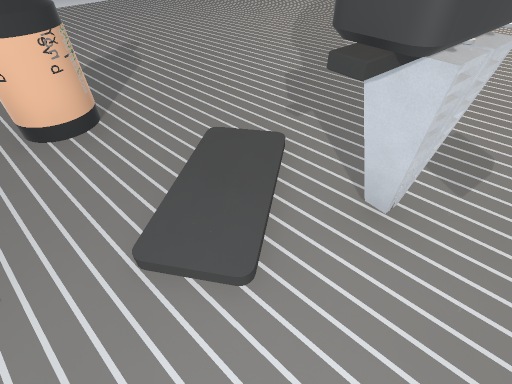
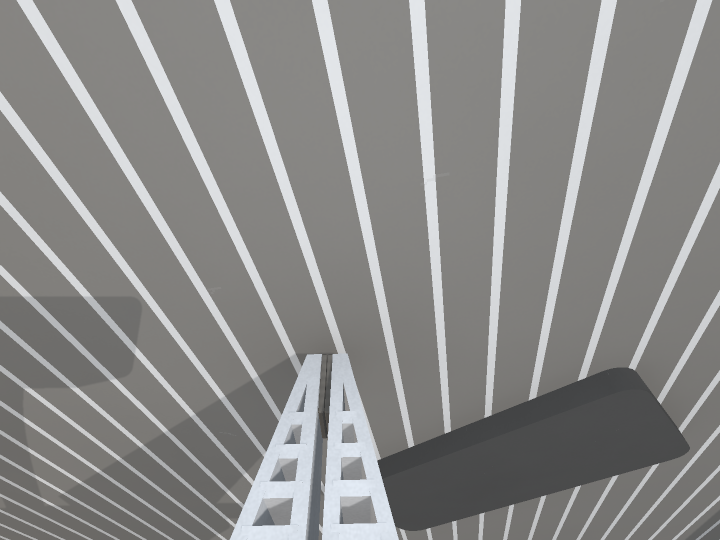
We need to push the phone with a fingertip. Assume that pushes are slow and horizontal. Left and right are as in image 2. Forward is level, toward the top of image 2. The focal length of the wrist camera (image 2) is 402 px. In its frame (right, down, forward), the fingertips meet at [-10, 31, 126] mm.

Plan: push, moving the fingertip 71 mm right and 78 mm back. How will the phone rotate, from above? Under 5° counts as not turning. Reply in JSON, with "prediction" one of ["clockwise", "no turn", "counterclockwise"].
{"prediction": "no turn"}

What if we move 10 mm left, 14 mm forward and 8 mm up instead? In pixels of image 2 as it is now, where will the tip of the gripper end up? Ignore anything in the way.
[290, 363]
